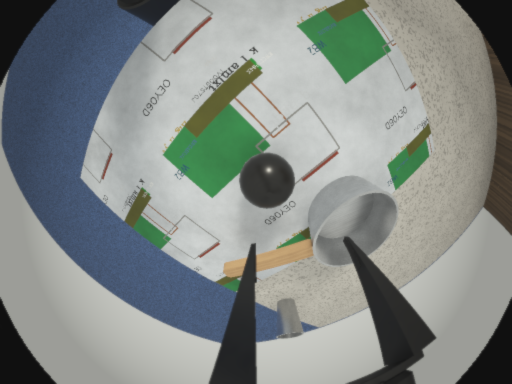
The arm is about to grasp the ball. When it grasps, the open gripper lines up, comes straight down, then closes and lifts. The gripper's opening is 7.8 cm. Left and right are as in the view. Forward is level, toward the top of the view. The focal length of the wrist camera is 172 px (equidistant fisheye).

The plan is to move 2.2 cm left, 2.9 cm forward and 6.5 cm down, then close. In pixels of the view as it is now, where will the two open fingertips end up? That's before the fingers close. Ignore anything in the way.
(233, 179) and (307, 177)

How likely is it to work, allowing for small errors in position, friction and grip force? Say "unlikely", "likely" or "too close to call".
likely

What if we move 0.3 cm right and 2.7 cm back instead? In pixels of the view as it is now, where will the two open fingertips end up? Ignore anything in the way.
(259, 264) and (337, 257)

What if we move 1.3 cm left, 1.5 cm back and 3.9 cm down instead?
(243, 227) and (315, 224)

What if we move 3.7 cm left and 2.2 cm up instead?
(206, 265) and (311, 262)

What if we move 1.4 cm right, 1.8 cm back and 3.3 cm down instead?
(268, 233) and (338, 228)

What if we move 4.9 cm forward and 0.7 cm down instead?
(255, 188) and (356, 186)

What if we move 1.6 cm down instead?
(255, 232) and (337, 227)

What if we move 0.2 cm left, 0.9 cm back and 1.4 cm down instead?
(253, 240) and (333, 235)

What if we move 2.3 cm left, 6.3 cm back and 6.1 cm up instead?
(230, 337) and (317, 331)
